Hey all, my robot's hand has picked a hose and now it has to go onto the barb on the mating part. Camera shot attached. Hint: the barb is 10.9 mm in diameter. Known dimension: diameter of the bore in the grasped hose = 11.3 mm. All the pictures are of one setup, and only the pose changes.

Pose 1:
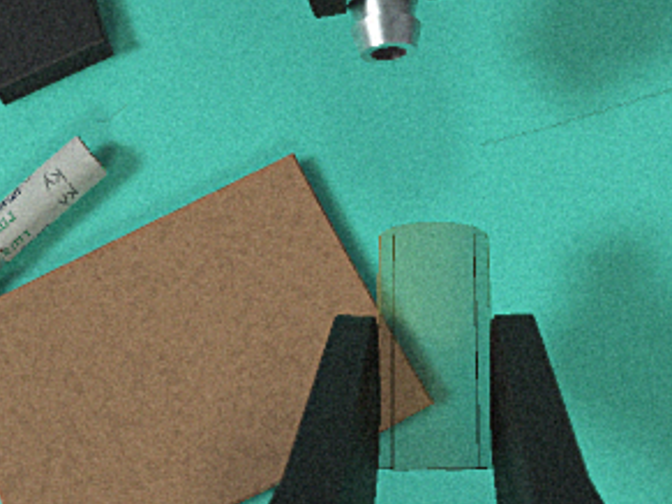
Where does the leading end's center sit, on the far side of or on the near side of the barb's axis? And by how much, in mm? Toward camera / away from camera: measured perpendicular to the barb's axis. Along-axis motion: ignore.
near side, 1 mm
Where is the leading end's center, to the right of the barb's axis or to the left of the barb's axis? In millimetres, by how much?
right, 3 mm
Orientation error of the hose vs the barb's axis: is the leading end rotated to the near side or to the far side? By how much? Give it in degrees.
far side, 9°
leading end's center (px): (433, 237)

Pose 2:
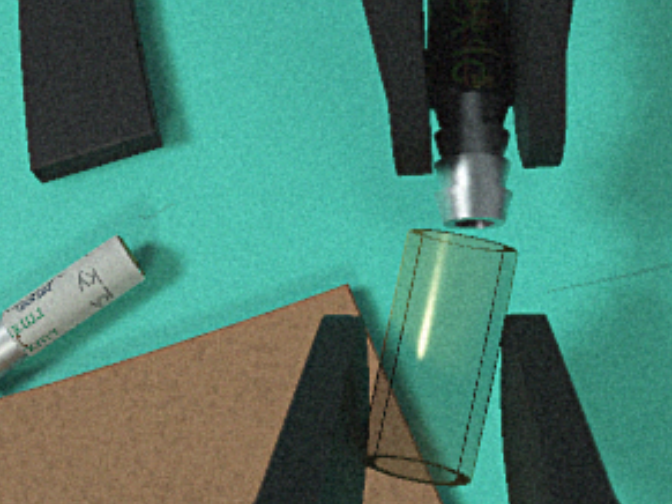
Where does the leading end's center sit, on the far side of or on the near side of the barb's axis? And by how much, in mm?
near side, 1 mm
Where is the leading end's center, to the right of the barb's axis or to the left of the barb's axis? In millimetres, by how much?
left, 2 mm
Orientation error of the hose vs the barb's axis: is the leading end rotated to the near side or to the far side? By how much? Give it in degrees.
near side, 4°
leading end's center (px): (463, 240)

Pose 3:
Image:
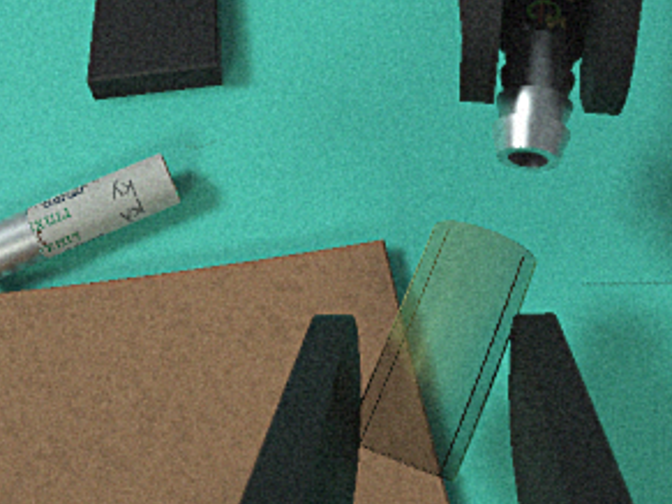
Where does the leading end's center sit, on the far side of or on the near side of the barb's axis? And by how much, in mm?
far side, 7 mm
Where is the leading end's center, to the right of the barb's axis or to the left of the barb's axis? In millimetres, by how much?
left, 4 mm
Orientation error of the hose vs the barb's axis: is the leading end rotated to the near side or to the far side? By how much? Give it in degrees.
far side, 1°
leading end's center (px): (485, 244)

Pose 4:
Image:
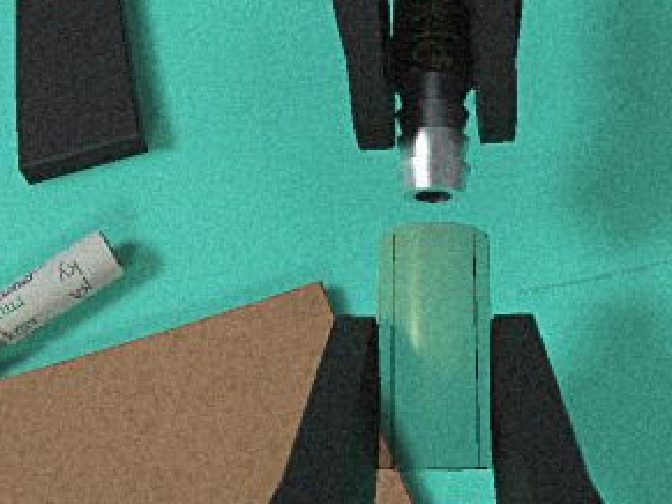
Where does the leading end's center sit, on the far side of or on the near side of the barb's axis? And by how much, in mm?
0 mm
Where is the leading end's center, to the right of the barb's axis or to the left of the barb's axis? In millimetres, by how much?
0 mm
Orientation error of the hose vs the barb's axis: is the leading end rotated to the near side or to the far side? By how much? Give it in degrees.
0°
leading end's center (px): (433, 237)

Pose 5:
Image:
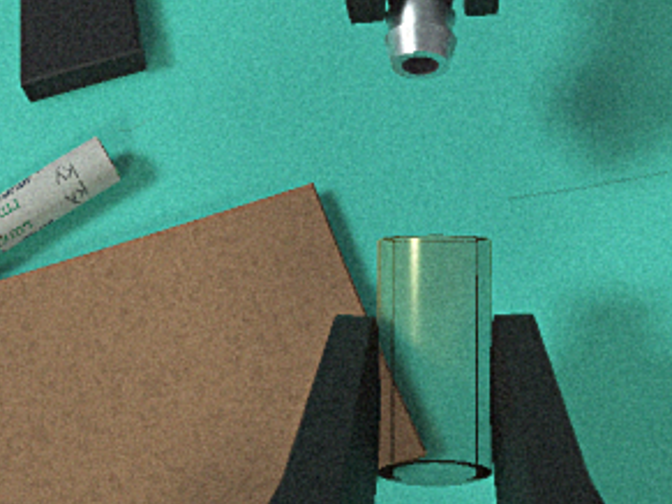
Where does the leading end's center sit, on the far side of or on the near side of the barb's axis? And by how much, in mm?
far side, 1 mm
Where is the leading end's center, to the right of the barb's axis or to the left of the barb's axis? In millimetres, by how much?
right, 2 mm
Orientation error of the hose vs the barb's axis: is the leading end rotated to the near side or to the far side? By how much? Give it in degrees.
near side, 12°
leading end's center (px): (434, 239)

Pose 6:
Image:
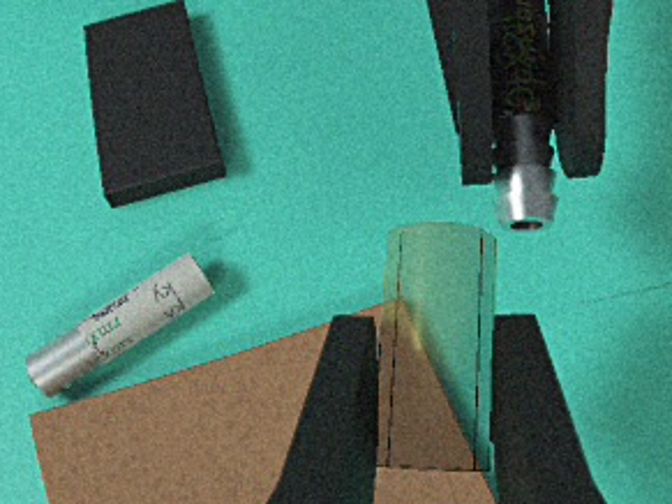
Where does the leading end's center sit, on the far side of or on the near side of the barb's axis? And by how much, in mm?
near side, 16 mm
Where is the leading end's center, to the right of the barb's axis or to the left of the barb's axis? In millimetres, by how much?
left, 13 mm
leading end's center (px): (441, 237)

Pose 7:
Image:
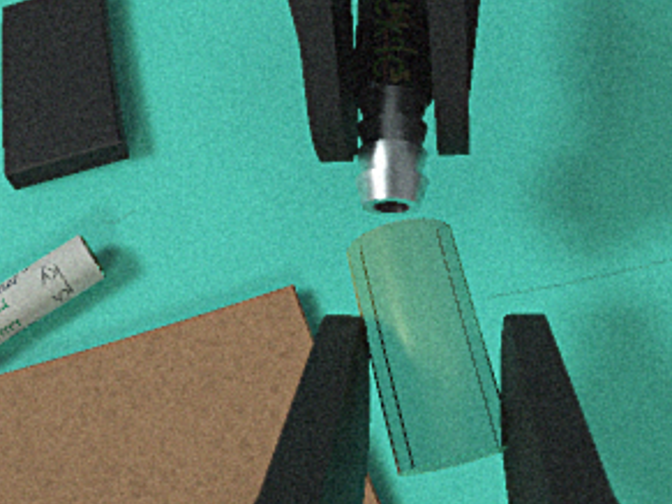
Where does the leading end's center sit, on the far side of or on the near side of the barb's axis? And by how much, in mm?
near side, 2 mm
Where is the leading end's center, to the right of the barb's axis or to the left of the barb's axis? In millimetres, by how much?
right, 1 mm
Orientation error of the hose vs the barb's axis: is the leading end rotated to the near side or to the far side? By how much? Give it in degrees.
far side, 7°
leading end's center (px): (399, 241)

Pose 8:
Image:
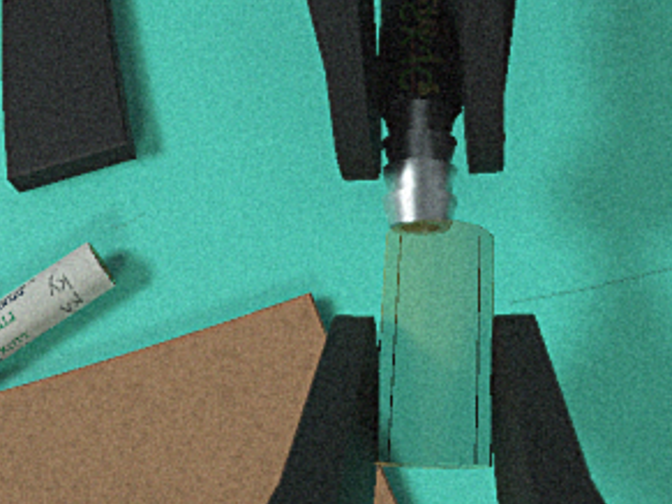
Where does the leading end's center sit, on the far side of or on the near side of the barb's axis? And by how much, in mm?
far side, 1 mm
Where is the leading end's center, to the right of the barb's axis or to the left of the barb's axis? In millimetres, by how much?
right, 3 mm
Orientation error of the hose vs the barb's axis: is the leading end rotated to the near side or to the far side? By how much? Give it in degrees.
far side, 7°
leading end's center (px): (440, 238)
